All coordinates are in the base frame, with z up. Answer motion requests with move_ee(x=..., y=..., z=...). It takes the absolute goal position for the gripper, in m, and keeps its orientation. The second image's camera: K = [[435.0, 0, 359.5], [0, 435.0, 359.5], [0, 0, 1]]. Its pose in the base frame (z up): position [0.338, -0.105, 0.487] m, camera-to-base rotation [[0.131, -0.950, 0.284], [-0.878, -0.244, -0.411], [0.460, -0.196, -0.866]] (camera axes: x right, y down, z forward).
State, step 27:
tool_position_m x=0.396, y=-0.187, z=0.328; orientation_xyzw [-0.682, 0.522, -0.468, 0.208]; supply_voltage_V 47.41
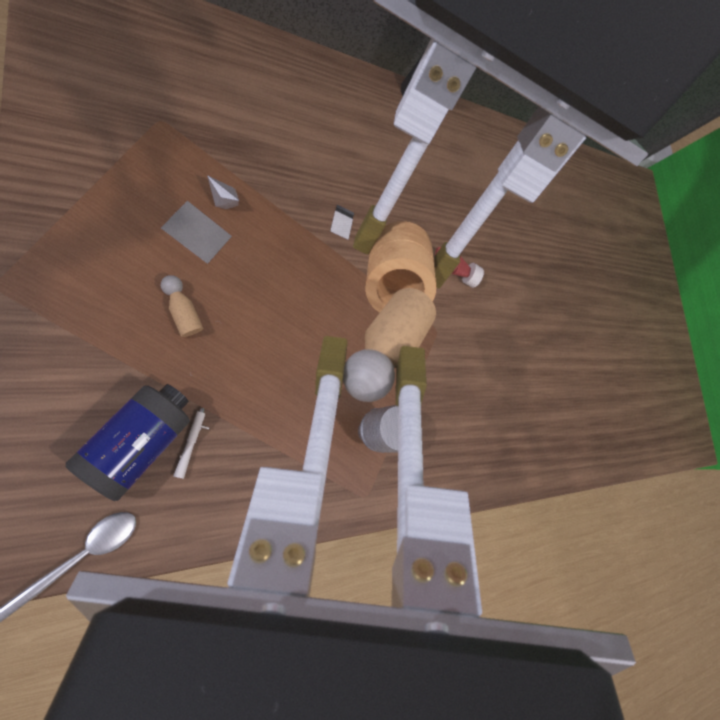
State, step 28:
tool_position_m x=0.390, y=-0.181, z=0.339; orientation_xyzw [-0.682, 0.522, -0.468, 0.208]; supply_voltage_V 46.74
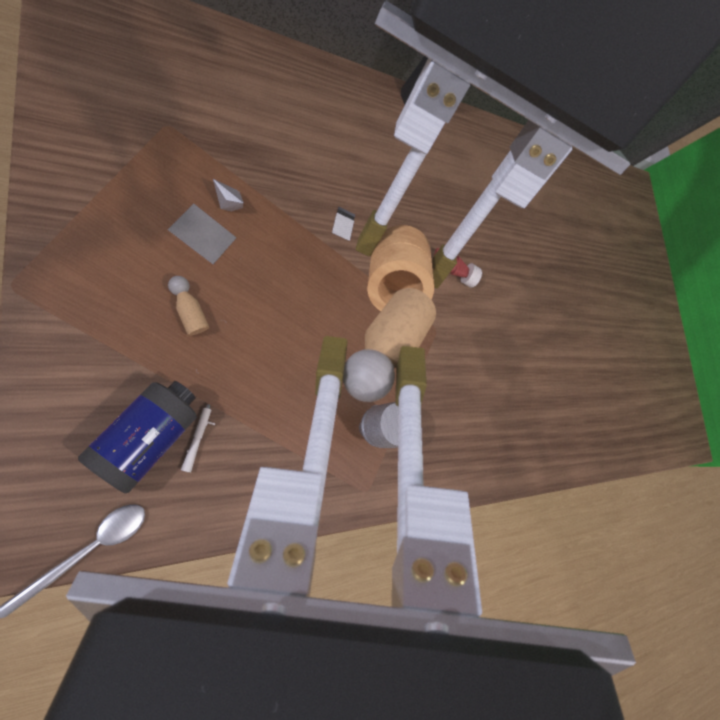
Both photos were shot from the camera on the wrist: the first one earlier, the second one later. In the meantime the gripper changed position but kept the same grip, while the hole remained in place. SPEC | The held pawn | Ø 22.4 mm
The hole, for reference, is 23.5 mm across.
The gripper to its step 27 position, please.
move_ee(x=0.396, y=-0.187, z=0.328)
